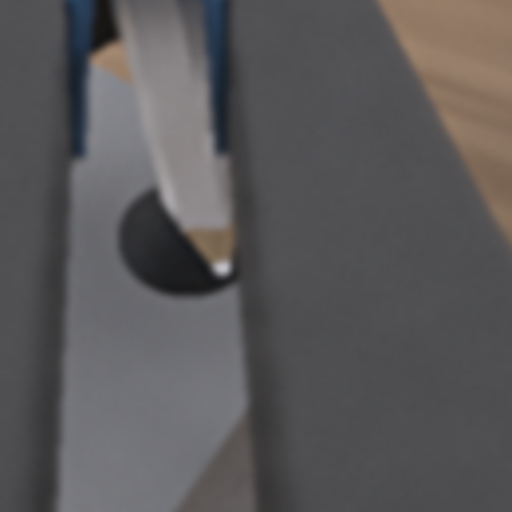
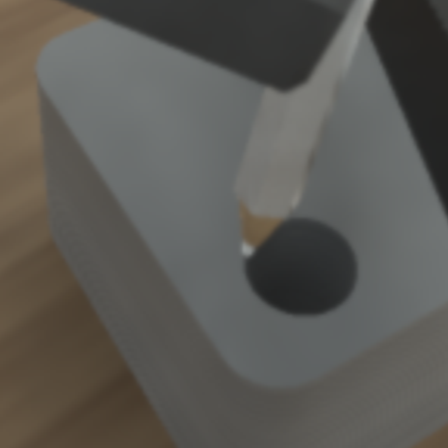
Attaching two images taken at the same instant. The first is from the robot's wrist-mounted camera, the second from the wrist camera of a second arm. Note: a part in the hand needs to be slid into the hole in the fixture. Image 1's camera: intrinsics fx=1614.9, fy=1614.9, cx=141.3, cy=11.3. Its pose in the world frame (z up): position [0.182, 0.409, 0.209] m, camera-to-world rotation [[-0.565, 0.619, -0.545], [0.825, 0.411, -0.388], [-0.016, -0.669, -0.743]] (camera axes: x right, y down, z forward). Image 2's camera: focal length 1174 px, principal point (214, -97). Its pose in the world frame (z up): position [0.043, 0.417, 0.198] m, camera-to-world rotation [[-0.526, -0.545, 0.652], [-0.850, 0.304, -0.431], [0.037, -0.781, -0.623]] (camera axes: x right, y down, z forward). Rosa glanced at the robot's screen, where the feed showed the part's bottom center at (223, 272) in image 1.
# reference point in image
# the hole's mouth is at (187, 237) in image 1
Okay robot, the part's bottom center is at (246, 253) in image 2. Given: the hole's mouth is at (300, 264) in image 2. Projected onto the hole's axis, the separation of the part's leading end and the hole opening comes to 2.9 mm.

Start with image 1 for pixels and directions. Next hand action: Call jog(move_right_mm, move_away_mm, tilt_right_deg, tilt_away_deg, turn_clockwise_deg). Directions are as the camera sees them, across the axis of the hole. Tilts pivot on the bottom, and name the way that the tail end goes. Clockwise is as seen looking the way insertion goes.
jog(-3.5, 5.8, 10, -7, 0)
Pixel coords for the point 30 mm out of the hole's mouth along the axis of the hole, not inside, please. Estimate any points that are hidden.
(189, 37)
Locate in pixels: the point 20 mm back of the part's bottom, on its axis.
(189, 125)
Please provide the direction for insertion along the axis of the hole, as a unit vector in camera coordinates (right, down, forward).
[0.02, 0.67, 0.74]
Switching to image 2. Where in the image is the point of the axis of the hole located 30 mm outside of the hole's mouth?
(324, 97)
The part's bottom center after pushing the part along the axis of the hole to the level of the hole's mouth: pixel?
(245, 267)
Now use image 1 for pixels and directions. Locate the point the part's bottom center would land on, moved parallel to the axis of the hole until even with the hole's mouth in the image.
(222, 288)
